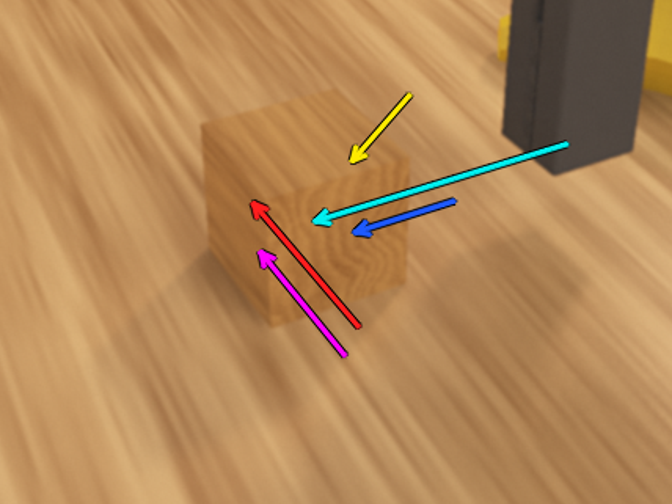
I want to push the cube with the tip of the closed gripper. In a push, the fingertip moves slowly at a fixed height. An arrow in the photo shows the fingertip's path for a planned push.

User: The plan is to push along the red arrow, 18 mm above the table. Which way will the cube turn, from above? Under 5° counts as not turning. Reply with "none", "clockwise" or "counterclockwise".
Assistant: clockwise
